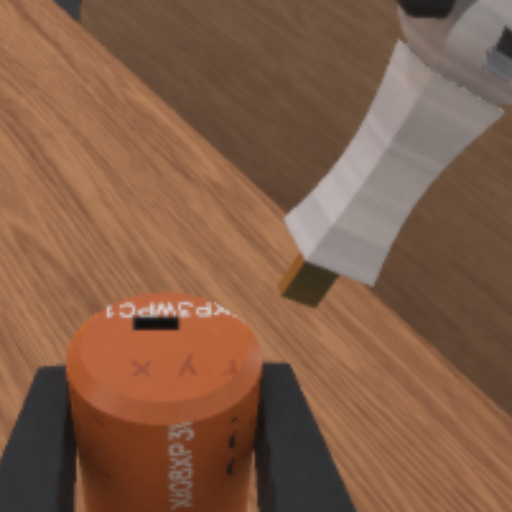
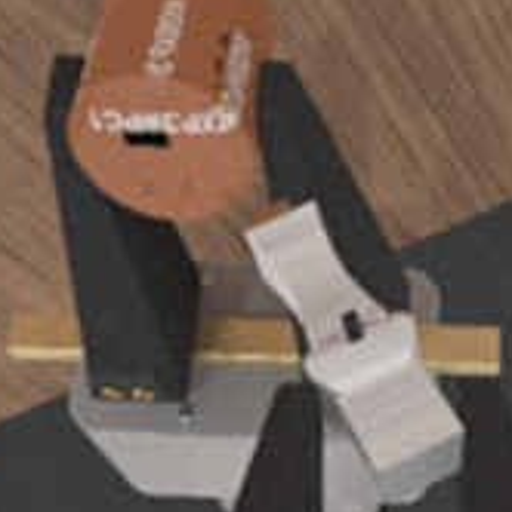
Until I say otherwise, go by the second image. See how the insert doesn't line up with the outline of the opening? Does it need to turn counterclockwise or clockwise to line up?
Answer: clockwise

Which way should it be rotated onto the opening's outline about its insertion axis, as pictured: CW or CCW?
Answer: CW

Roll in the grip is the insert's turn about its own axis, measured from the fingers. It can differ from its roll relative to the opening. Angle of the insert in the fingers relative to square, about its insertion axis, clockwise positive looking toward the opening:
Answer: -10°

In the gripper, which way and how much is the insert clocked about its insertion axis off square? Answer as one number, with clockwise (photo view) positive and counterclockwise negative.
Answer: -10°

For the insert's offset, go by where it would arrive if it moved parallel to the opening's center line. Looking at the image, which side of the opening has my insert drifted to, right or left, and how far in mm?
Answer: Right, 22.4 mm

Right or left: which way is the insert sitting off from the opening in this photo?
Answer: right

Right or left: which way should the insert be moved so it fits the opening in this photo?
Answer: left

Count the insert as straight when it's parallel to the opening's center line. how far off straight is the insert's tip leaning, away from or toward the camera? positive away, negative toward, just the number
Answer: +15°

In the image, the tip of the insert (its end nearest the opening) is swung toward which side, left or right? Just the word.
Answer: left
